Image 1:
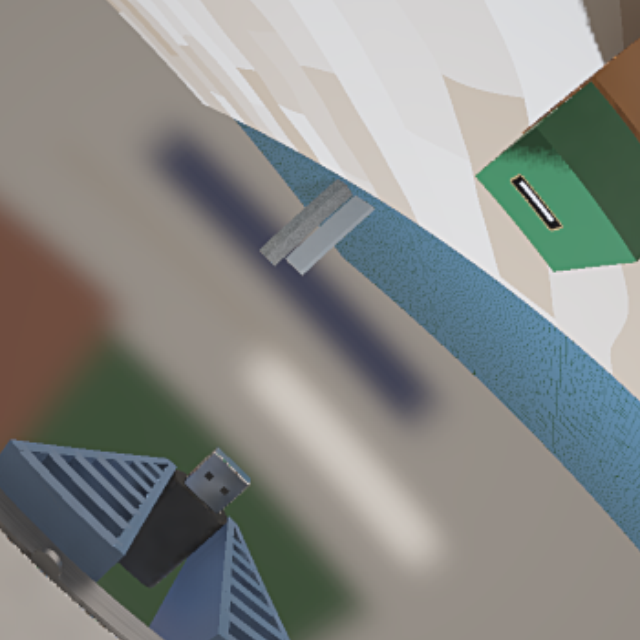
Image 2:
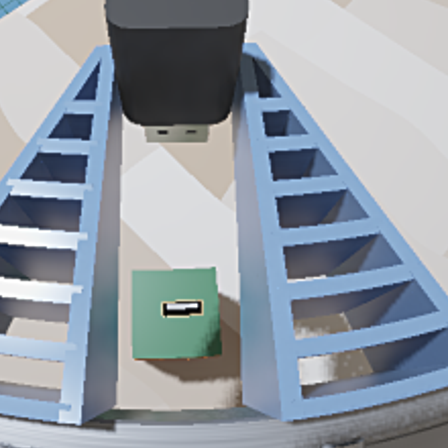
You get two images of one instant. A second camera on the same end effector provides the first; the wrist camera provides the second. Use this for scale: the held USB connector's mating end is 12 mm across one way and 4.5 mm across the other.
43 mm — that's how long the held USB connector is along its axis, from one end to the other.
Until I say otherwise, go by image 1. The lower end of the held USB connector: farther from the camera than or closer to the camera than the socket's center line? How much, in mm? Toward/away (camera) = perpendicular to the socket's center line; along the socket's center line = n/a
26 mm farther
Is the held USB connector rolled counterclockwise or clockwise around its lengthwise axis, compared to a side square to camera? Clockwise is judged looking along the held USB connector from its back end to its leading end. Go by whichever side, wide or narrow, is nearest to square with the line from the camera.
clockwise
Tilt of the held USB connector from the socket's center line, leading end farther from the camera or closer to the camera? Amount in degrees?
2° farther
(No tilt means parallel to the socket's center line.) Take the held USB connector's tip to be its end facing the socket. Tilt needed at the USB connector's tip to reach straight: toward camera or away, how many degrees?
Toward, 2°
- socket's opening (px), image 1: (536, 203)
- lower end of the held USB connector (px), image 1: (233, 465)
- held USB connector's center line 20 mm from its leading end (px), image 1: (181, 514)
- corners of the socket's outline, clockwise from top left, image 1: (510, 181), (520, 174), (562, 226), (550, 229)
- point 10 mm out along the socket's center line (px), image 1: (503, 233)
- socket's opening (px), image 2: (182, 308)
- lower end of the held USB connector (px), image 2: (176, 132)
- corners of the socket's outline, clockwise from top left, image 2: (162, 302), (202, 300), (202, 314), (163, 316)
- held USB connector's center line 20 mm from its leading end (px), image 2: (176, 85)
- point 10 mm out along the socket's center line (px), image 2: (183, 305)
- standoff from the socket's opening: 86 mm
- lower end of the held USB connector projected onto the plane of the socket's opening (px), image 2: (176, 235)
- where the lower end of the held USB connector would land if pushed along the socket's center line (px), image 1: (491, 227)
